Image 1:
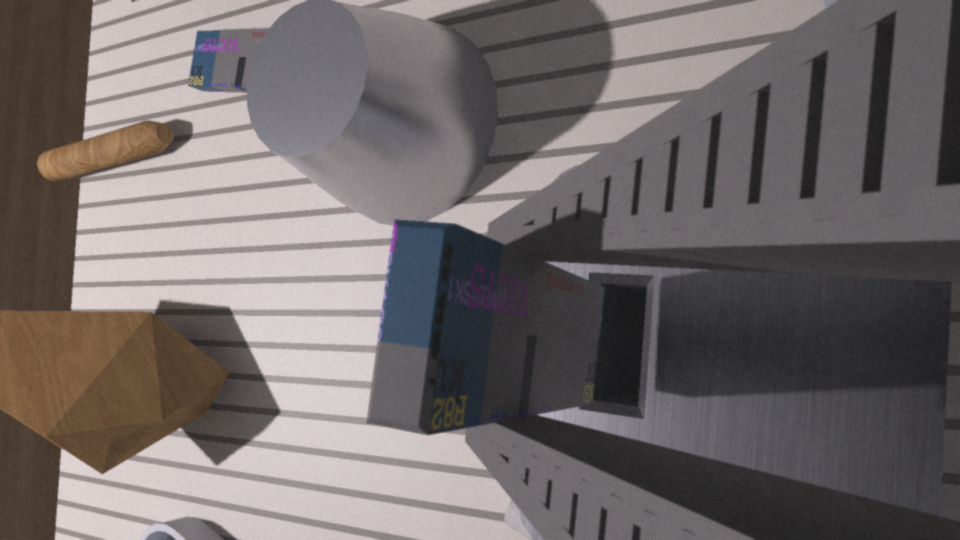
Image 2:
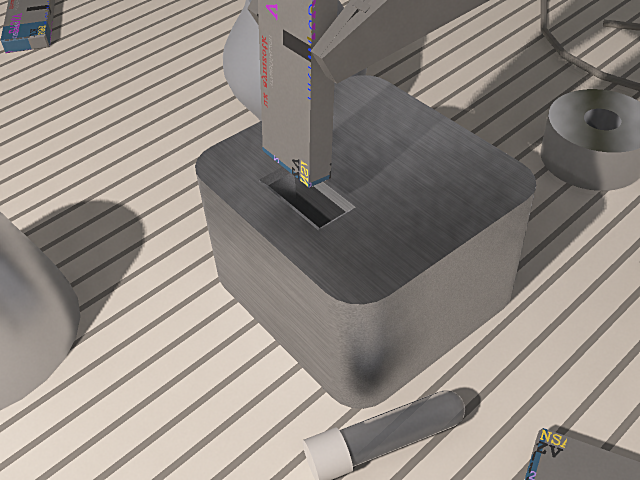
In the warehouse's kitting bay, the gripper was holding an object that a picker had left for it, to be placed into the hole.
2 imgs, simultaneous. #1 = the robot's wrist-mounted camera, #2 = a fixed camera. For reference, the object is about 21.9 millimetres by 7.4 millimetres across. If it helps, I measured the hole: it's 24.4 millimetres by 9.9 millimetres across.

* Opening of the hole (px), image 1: x=615, y=343
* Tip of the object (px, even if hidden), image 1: x=580, y=343
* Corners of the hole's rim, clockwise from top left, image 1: x=597, y=282, x=644, y=284, x=635, y=407, x=588, y=400
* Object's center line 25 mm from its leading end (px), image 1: x=539, y=338
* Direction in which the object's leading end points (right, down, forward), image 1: [0.39, 0.12, 0.92]
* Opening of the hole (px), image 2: x=305, y=193
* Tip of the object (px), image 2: x=296, y=166
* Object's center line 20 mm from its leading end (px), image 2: x=296, y=103
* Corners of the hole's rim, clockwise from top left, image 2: x=267, y=180, x=293, y=165, x=345, y=206, x=319, y=223
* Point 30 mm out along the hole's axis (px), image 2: x=299, y=109
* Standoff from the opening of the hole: 11.9 mm
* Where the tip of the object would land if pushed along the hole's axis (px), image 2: x=298, y=198
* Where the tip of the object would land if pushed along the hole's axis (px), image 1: x=602, y=343
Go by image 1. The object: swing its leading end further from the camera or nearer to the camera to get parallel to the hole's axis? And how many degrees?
7 degrees nearer
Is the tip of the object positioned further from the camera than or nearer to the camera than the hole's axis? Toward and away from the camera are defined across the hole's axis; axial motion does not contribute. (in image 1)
Further
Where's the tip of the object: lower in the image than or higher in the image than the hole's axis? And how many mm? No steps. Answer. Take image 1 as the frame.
0.1 mm higher
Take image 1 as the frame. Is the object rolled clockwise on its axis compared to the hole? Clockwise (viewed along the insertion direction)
Yes
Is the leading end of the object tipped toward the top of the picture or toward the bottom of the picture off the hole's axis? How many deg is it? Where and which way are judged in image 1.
2 degrees down
